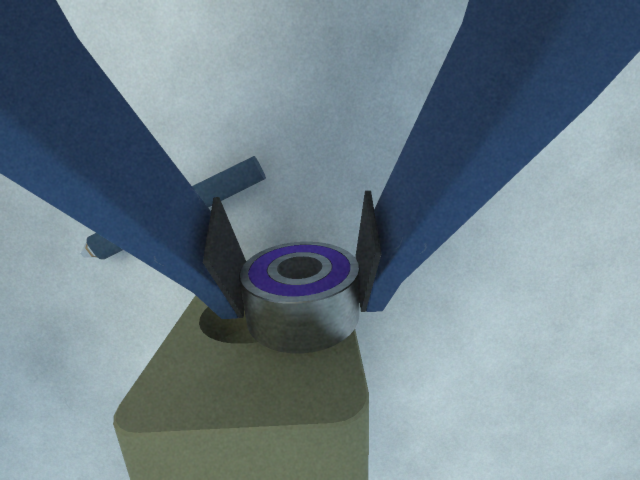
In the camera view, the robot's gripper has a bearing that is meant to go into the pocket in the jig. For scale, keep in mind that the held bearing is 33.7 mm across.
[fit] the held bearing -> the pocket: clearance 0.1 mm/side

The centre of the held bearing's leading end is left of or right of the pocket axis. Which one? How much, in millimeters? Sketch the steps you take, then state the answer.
Leading end at (303, 312), pocket at (254, 311)
Gap along the axis ≈ 2.8 mm
Pushed straight in, it lands at (303, 320)
Its miss has a component of 48.5 px right
Scale that way ≈ 3.22 px/mm
Offset = 48.5 / 3.22 = 15.1 mm
Answer: right, 15.1 mm

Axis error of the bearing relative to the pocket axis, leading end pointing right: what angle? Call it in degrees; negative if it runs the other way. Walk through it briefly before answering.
Leading end at (303, 312)
10 mm back along its center line: (301, 284)
If it were straight, that would be at (301, 282)
The difference has a component of 0.7 px left
At about 3.44 px/mm, that's 0.7 / 3.44 = 0.2 mm
Its back end leans asin(0.2 / 10) = 1° that way, so its leading end points right
Answer: 1

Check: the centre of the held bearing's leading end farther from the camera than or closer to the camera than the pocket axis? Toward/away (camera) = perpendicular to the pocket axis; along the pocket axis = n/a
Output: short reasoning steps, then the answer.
Leading end at (303, 312), pocket at (254, 311)
Gap along the axis ≈ 2.8 mm
Pushed straight in, it lands at (303, 320)
Its miss has a component of 15.2 px closer to the camera
Scale that way ≈ 1.67 px/mm
Offset = 15.2 / 1.67 = 9.1 mm
Answer: closer

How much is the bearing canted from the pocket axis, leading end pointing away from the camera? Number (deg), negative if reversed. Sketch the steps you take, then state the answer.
Leading end at (303, 312)
10 mm back along its center line: (301, 284)
If it were straight, that would be at (301, 282)
The difference has a component of 1.8 px closer to the camera
At about 1.53 px/mm, that's 1.8 / 1.53 = 1.2 mm
Its back end leans asin(1.2 / 10) = 7° that way, so its leading end points farther from the camera
Answer: 7
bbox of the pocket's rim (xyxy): [199, 287, 306, 343]
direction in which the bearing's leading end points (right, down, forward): [0.04, 0.90, 0.43]
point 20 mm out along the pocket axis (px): (247, 253)
